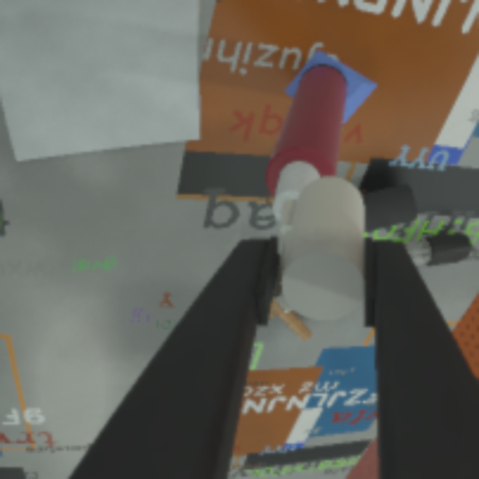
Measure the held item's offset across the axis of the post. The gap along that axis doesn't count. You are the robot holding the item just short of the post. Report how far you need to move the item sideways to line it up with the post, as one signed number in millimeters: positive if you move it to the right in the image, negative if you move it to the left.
-8 mm
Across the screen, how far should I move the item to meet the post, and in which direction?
8 mm to the left
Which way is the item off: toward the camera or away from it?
Toward the camera, 9 mm.
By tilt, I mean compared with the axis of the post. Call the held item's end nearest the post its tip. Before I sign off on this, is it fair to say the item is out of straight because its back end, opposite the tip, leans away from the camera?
No
